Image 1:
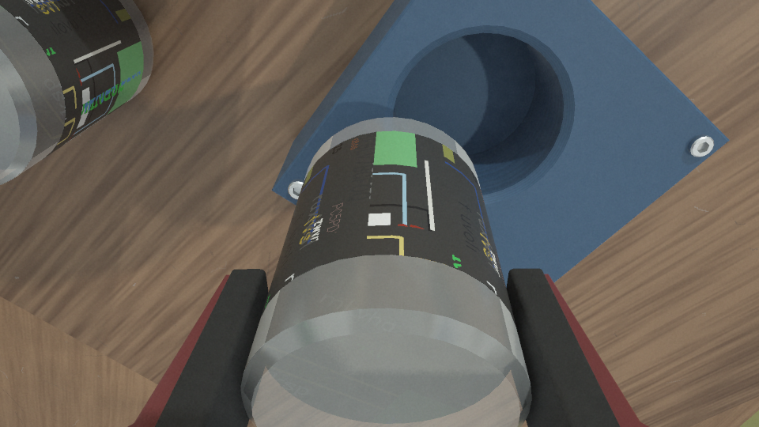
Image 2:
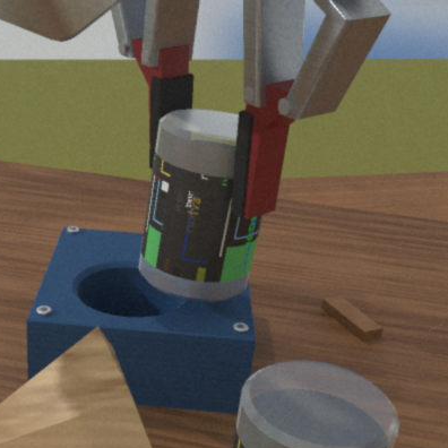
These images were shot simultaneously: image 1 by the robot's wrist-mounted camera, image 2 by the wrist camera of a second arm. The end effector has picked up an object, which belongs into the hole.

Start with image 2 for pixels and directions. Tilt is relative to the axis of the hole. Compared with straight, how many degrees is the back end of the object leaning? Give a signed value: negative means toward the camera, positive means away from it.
+2°

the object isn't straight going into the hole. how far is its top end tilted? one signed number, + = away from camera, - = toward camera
+2°

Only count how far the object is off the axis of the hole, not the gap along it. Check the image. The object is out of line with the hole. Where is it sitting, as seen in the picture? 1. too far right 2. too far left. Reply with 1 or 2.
1

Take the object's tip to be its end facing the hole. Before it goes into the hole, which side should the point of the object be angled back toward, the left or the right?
It should be angled back toward the right.

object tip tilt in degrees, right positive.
-4

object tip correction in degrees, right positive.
4

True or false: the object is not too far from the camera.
True
